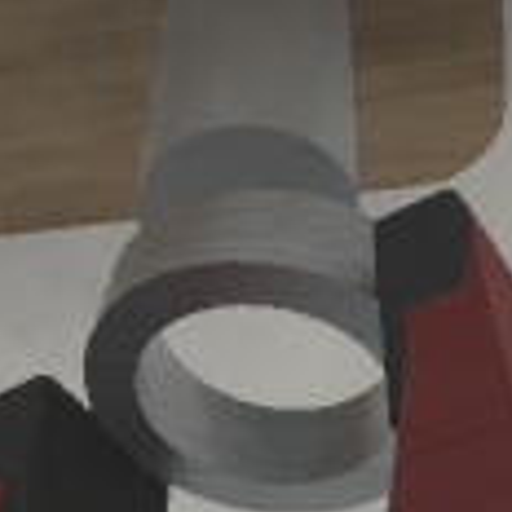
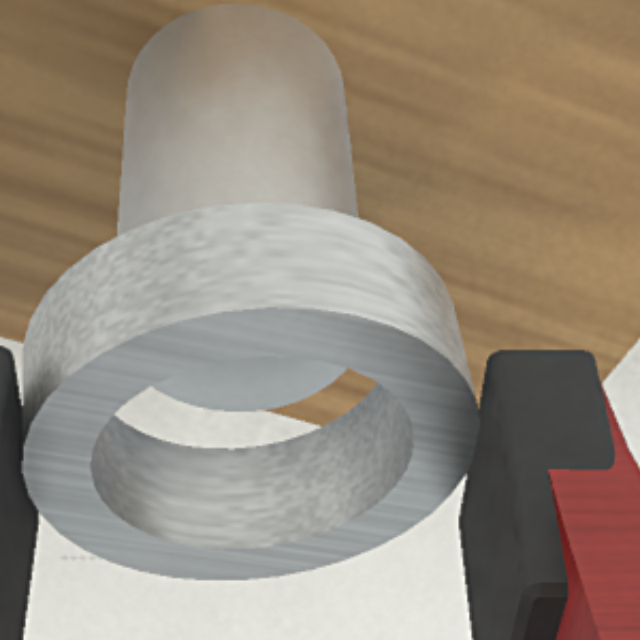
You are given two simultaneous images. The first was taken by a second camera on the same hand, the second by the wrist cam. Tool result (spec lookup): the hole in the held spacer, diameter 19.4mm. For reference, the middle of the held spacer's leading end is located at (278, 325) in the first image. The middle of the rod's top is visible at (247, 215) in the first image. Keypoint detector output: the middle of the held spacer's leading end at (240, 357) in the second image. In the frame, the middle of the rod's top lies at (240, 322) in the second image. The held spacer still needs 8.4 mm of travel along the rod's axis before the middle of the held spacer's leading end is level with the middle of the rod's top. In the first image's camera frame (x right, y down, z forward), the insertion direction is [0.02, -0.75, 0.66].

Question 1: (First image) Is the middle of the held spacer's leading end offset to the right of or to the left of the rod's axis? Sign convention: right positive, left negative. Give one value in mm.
2.7

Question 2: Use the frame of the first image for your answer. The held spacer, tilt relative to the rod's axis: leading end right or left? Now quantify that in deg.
right, 7.2°

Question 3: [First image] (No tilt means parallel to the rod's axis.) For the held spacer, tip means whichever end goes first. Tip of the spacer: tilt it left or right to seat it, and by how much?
Left by 7.2°

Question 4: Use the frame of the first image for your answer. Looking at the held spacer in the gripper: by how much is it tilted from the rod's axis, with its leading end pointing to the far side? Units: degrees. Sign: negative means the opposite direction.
2.6

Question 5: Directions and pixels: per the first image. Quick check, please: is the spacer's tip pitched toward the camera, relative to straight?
No

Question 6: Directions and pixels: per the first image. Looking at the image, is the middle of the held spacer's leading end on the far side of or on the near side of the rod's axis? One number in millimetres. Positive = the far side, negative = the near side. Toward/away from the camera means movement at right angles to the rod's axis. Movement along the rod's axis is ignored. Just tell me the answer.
4.0

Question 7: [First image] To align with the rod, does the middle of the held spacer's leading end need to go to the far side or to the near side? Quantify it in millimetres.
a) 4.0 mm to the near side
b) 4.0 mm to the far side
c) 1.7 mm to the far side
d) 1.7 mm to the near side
a

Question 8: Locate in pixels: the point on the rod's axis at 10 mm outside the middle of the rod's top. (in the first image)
(244, 304)

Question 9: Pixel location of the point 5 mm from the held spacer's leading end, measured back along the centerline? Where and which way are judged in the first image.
(269, 371)

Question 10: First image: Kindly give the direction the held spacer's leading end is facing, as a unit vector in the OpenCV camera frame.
[0.15, -0.71, 0.69]

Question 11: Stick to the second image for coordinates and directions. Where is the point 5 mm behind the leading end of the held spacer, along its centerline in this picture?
(248, 419)

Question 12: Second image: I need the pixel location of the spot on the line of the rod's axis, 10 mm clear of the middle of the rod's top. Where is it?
(242, 427)

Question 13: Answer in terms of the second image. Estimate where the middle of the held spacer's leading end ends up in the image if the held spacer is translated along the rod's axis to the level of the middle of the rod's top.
(239, 270)

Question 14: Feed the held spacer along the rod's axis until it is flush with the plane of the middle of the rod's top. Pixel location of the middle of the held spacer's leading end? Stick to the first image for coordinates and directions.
(279, 251)

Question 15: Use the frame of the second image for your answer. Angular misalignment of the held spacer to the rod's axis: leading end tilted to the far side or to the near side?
near side
